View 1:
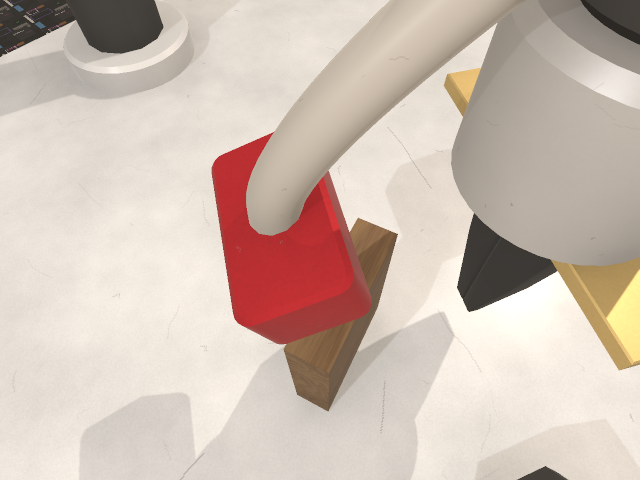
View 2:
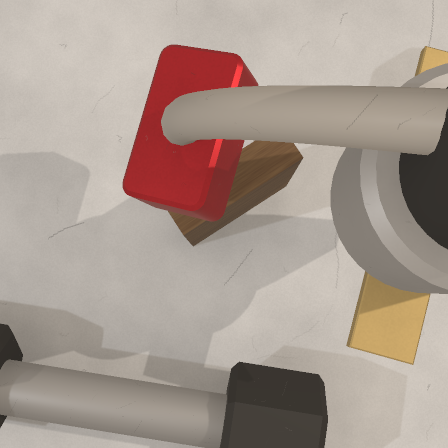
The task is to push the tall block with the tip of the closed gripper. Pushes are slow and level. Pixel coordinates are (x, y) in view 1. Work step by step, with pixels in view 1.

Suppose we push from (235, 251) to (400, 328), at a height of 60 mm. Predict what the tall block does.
Center of mass: (341, 323)
The push is 60 mm up, and the edge of the base is 8 mm past the center of mass.
Tipping takes table friction over about 0.1, and most tables have more.
Answer: It starts to tip over.
